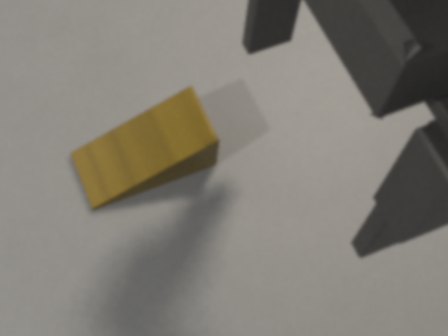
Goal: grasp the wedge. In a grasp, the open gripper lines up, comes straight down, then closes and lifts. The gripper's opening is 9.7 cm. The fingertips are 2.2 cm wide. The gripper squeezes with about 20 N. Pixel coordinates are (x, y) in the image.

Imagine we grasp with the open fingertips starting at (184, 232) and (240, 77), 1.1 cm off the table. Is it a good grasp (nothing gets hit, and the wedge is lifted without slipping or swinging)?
No.
